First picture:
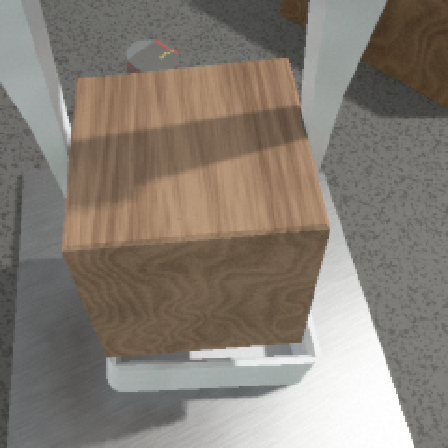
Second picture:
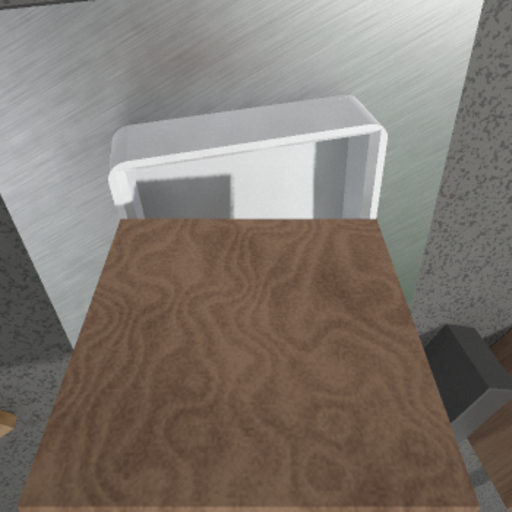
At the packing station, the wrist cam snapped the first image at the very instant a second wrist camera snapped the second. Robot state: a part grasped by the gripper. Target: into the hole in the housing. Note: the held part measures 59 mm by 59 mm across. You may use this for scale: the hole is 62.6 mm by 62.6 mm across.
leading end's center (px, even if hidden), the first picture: (196, 270)
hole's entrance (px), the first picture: (205, 275)
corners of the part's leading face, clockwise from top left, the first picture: (112, 211), (271, 197), (298, 341), (109, 355)
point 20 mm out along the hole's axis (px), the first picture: (215, 241)
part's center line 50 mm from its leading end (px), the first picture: (188, 162)
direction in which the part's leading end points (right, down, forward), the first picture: [0.09, 0.54, 0.84]
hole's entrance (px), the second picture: (258, 247)
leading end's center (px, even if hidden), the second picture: (248, 299)
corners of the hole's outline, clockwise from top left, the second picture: (124, 176), (373, 137), (353, 297), (166, 335)
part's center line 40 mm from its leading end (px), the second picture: (248, 467)
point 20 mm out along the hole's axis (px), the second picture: (276, 303)
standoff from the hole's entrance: 12.4 mm
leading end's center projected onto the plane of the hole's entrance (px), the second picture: (240, 265)
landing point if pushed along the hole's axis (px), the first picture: (191, 290)
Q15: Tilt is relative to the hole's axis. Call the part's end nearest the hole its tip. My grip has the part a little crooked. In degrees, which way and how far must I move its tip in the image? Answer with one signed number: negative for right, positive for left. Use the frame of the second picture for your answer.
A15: 11°
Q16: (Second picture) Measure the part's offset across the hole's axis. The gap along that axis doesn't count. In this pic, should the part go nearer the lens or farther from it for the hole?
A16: Nearer
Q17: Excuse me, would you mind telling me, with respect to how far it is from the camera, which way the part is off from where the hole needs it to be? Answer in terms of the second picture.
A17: Too far from the camera
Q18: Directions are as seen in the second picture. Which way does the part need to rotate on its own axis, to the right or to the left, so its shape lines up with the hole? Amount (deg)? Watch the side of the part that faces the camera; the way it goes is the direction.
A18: left, 3°
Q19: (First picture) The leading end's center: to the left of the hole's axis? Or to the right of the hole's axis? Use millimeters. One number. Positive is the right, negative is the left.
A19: -3.4
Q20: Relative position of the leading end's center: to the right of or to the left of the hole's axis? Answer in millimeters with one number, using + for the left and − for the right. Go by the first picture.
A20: 3.4
